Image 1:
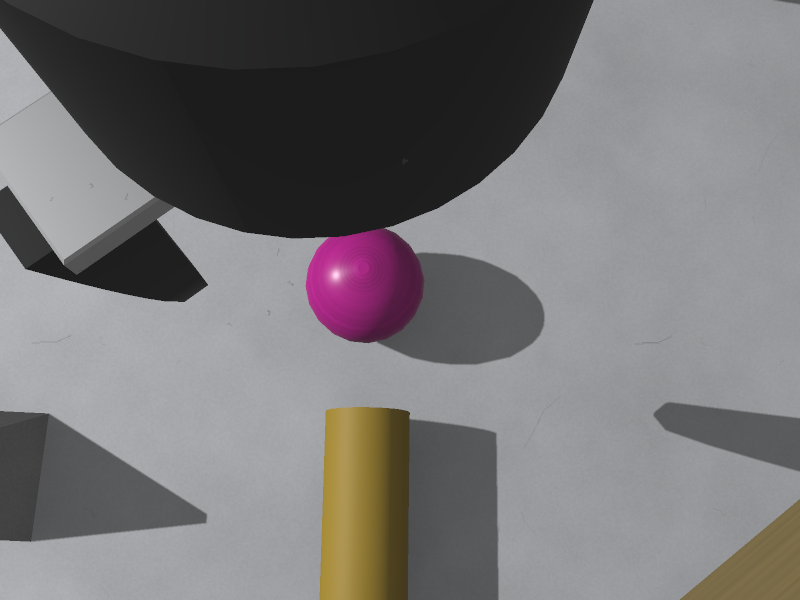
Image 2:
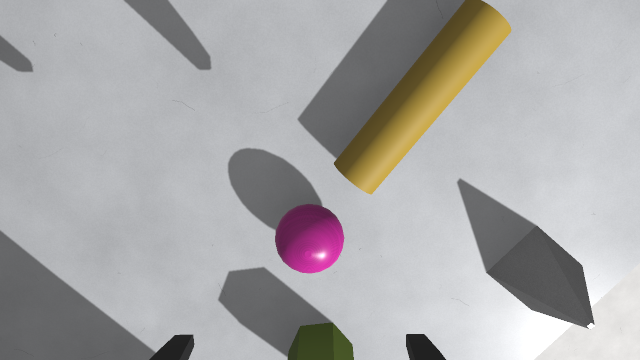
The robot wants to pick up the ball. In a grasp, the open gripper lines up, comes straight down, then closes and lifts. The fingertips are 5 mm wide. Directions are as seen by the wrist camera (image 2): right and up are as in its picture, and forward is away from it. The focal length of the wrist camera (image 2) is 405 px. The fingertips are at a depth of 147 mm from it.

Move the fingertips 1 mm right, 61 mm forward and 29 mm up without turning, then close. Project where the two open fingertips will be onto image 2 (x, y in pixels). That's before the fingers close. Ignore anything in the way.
(233, 236) and (383, 235)

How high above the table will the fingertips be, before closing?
20 mm

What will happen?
It's held firmly, and lifts cleanly.

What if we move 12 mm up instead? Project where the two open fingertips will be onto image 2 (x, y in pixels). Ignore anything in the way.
(193, 306) and (406, 305)

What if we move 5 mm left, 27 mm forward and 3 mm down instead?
(201, 320) and (379, 319)
